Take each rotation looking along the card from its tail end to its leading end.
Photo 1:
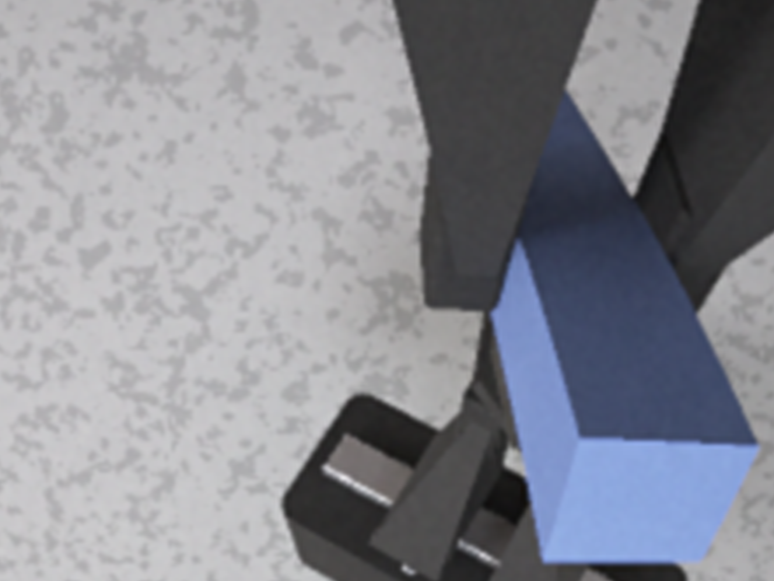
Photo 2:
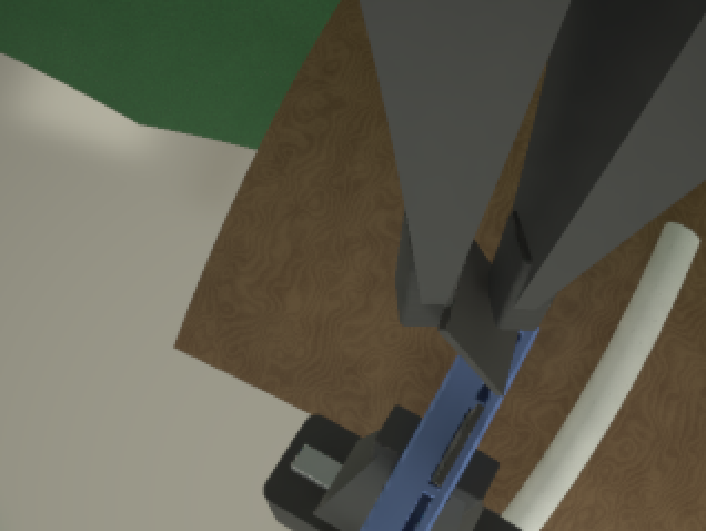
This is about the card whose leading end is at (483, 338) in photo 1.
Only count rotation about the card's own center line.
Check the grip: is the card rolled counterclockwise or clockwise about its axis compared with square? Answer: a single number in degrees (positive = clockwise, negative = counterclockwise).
23.8
